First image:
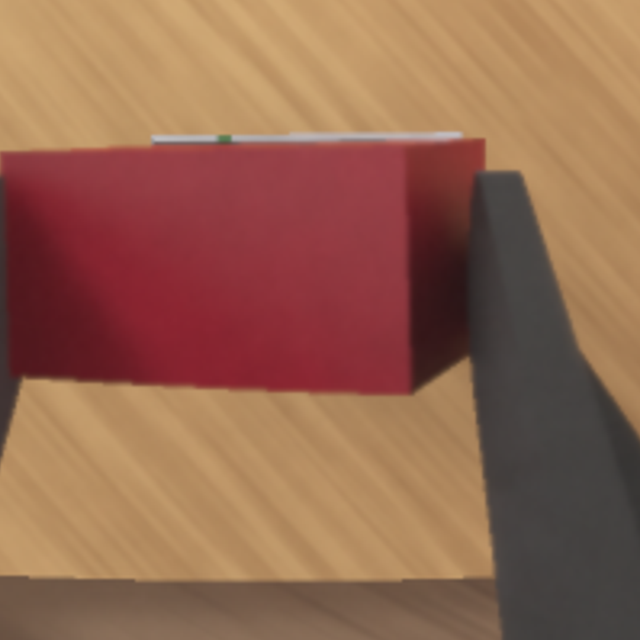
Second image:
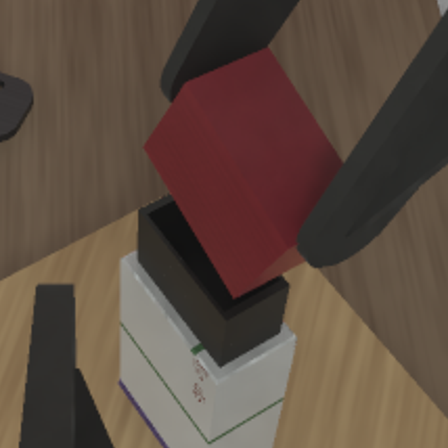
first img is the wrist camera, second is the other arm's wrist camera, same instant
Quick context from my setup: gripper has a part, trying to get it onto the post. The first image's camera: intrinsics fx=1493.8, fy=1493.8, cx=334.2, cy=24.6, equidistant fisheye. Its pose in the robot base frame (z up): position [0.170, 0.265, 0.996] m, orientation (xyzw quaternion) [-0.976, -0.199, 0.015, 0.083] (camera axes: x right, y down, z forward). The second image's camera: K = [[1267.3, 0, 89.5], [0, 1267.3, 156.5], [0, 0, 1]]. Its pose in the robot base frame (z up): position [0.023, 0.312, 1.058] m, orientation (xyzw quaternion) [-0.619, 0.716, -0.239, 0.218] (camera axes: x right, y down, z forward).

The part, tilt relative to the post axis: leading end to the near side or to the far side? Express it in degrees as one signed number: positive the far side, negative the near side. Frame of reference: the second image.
11
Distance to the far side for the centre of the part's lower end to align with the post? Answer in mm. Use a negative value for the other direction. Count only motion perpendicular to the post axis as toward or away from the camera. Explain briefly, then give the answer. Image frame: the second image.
Leading end at [225, 203], post at [212, 246]
Gap along the axis ≈ 12.2 mm
Pushed straight on, it lands at [221, 237]
Its miss has a component of 10.2 px to the far side
Scale that way ≈ 3.96 px/mm
Offset = 10.2 / 3.96 = 2.6 mm
Answer: -2.6
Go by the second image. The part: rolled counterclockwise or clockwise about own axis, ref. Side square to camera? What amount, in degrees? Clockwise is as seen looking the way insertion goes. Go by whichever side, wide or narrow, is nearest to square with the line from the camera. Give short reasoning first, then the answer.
Across its leading end, its midline runs from [181, 130] to [272, 279]
Square to the camera, that would run from [159, 145] to [292, 262]
So it's rolled about 20° clockwise
Answer: 20 degrees clockwise
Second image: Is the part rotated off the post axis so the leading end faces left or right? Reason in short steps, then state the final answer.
Leading end at [225, 203]
20 mm back along its center line: [261, 163]
If it were straight, that would be at [233, 141]
The difference has a component of 30.3 px right
At about 5.34 px/mm, that's 30.3 / 5.34 = 5.7 mm
Its rear end leans asin(5.7 / 20) = 17° that way, so its leading end points left
Answer: Left
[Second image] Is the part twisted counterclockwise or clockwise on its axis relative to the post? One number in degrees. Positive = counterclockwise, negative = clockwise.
0
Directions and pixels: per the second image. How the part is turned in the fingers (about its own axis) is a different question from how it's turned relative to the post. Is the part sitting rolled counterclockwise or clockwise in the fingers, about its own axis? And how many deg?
1 degree counterclockwise
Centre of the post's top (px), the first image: [303, 215]
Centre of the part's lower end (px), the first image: [310, 240]
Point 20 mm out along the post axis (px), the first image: [300, 207]
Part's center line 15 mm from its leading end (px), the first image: [254, 254]
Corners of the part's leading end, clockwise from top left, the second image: [142, 147], [218, 113], [309, 259], [233, 299]
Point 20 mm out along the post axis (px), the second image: [218, 189]
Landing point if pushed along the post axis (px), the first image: [312, 243]
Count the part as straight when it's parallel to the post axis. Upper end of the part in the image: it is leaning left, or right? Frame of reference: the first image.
left
